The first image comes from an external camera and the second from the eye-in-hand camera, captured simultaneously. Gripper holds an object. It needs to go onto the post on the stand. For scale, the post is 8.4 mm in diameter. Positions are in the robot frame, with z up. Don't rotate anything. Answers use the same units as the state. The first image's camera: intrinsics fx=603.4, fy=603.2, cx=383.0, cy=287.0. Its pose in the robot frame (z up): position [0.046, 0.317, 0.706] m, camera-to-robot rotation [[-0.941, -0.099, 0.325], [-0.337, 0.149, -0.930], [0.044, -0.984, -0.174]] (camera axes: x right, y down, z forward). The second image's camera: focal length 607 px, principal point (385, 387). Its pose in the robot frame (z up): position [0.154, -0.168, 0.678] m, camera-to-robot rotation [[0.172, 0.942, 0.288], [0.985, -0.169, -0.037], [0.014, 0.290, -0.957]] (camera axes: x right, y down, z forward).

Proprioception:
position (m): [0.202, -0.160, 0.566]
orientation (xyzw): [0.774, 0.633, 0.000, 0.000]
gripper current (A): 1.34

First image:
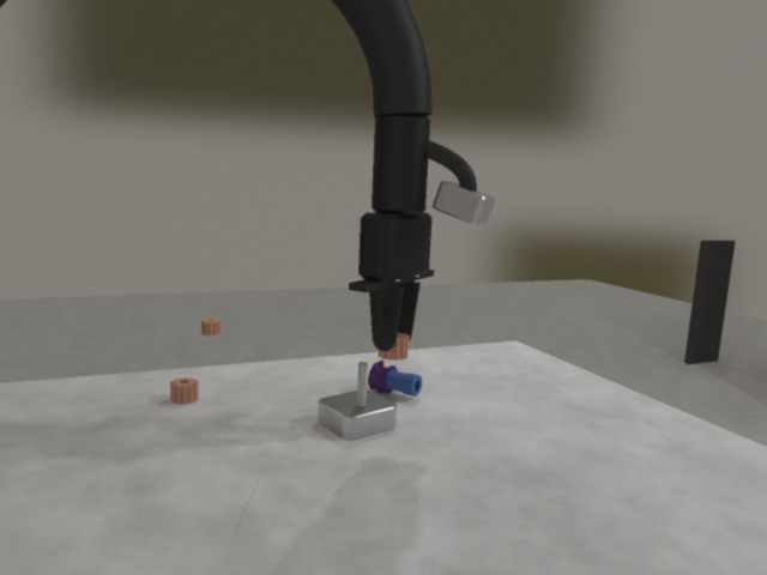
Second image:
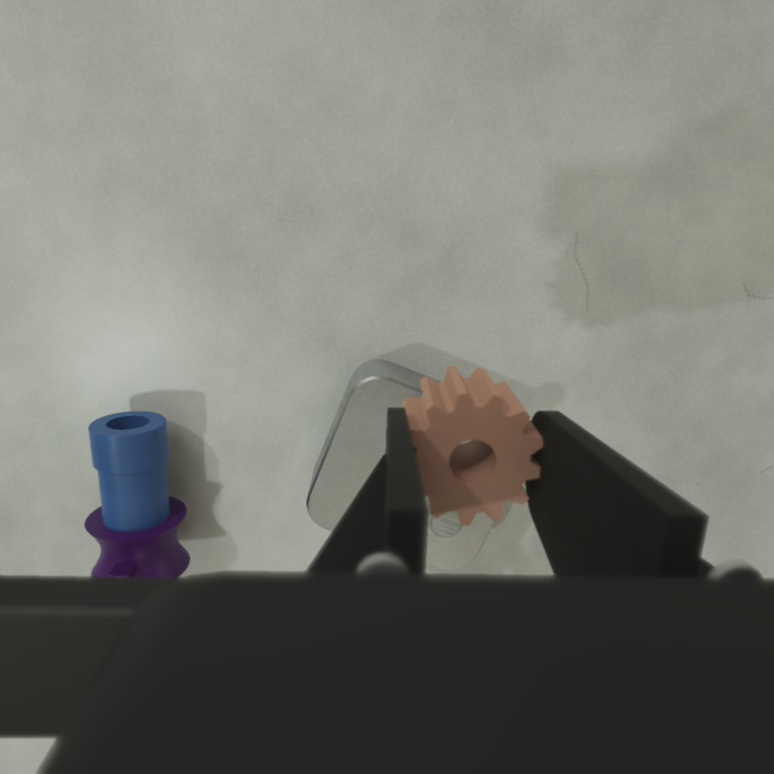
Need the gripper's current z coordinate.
0.566
